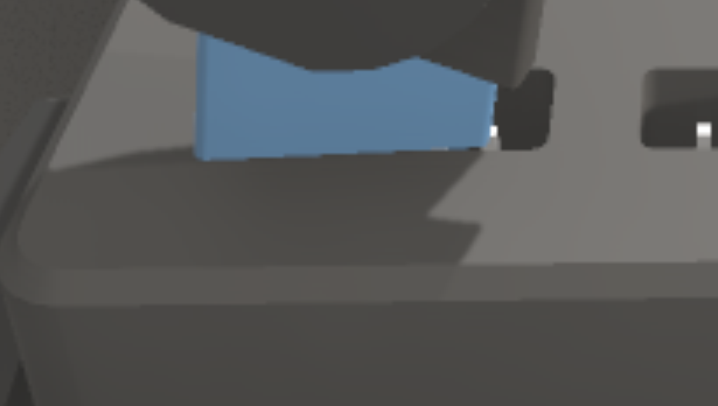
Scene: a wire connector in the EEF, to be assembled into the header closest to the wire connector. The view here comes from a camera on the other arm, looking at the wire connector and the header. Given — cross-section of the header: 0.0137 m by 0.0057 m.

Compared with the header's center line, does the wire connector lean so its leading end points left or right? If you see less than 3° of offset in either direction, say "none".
Left

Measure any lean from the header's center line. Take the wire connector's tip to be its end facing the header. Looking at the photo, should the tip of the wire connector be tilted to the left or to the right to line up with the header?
To the right.

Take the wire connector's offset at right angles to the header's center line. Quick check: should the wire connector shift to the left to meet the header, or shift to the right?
It should shift to the right.

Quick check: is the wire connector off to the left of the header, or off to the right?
It's off to the left.

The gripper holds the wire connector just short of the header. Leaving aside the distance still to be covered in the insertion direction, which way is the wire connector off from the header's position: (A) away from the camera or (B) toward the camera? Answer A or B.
B

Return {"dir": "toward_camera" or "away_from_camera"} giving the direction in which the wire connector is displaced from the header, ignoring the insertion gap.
{"dir": "toward_camera"}

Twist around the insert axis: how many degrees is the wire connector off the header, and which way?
12°, counterclockwise

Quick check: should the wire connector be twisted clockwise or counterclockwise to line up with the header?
clockwise

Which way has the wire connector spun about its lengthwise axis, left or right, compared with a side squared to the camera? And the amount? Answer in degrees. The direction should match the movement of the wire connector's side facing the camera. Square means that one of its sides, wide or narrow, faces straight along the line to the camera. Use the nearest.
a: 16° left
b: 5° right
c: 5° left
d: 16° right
b

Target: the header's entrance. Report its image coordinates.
[409, 108]

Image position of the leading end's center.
[344, 119]

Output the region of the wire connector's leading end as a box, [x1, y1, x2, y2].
[193, 78, 489, 165]

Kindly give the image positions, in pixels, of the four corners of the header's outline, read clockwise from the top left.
[278, 69], [556, 68], [547, 149], [250, 151]

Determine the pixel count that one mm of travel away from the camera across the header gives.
14.0

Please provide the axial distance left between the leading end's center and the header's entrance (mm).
1.1

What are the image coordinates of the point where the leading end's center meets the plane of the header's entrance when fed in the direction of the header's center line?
[346, 137]
